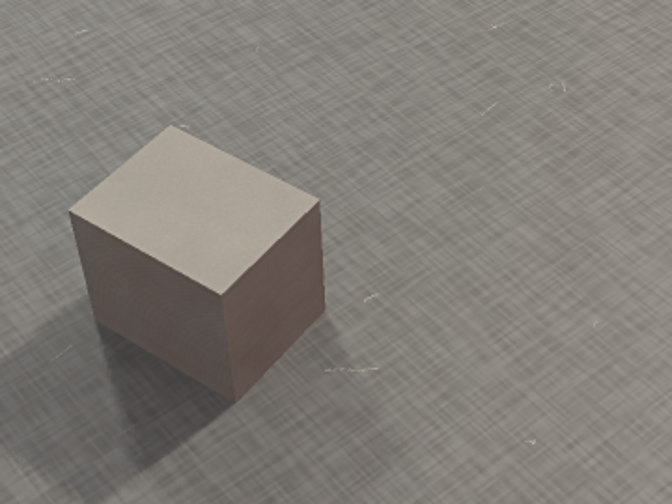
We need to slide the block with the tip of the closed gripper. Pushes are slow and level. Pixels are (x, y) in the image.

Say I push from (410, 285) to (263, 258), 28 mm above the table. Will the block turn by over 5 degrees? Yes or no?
No

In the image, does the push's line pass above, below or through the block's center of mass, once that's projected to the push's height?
Through it

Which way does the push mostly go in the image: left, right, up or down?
left
